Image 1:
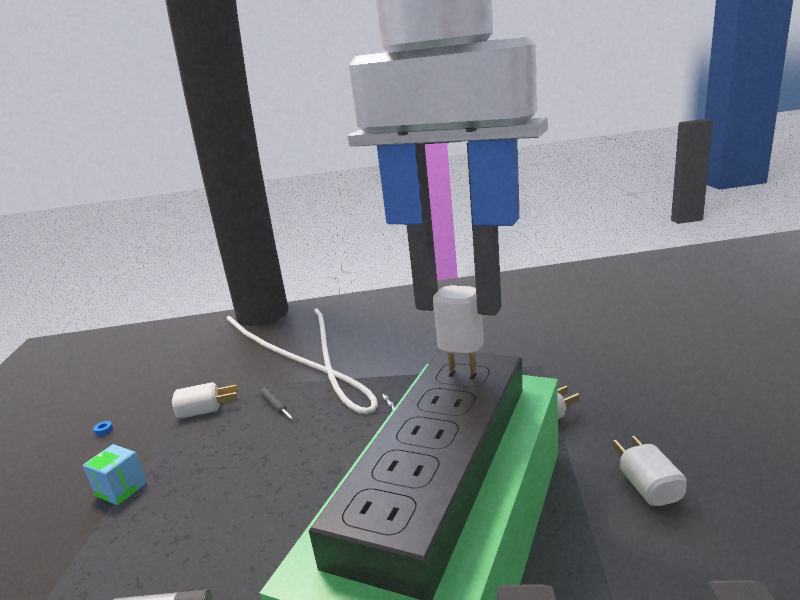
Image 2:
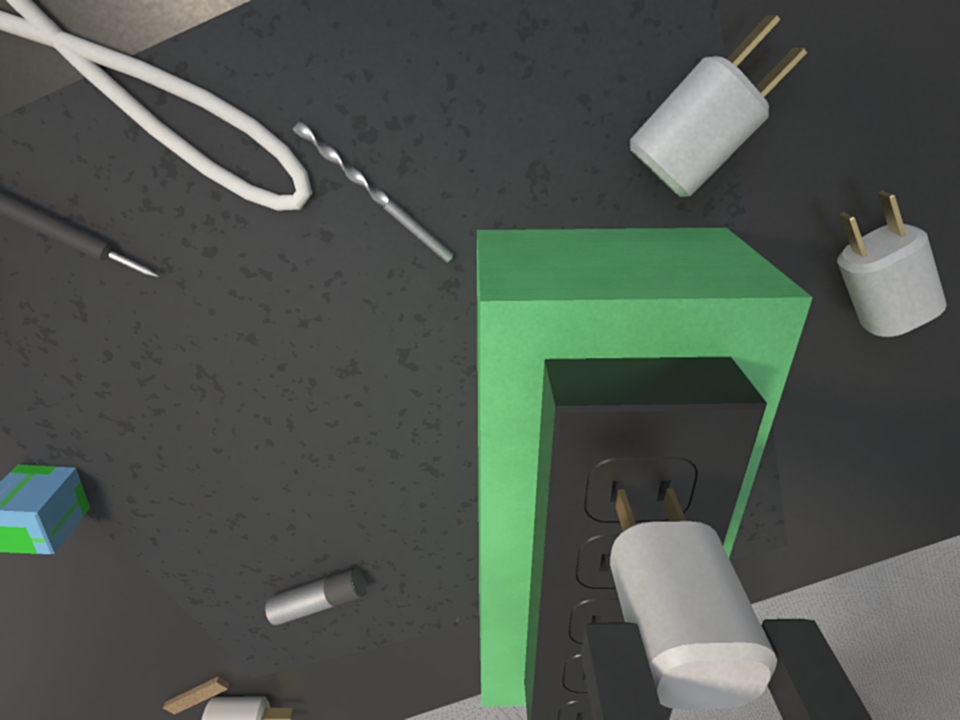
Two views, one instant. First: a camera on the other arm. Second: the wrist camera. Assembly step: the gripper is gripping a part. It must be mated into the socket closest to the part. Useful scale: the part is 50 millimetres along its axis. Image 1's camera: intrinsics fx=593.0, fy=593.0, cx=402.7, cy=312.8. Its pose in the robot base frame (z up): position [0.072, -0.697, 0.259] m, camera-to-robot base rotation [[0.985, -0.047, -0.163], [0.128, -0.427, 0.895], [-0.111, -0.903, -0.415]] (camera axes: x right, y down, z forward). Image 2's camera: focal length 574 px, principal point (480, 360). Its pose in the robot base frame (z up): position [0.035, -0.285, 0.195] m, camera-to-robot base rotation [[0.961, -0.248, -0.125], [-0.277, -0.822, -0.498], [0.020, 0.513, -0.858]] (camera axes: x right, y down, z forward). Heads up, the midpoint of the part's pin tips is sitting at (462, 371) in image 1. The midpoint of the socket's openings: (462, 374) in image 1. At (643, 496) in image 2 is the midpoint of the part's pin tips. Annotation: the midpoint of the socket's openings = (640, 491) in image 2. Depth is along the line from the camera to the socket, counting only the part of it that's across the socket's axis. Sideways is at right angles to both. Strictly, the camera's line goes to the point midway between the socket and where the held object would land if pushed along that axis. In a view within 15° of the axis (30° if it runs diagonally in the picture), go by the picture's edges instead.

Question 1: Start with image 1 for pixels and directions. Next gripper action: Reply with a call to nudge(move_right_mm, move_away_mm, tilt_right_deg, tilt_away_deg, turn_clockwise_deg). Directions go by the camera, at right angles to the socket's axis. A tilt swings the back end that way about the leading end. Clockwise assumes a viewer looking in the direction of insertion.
nudge(-0.3, 0.0, 0, 0, 0)
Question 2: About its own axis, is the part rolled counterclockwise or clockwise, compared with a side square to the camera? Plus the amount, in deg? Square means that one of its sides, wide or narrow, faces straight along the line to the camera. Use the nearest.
20° clockwise
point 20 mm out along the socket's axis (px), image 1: (460, 344)
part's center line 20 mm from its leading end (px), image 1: (460, 340)
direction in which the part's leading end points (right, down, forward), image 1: [0.11, 0.90, 0.42]
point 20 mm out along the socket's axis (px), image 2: (662, 550)
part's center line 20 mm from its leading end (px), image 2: (666, 558)
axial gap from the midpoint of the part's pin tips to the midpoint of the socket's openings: 2.2 mm
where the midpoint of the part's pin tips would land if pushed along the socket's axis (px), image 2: (641, 490)
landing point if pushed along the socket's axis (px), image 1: (463, 374)
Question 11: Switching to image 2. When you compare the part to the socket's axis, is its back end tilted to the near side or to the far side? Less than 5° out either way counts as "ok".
ok
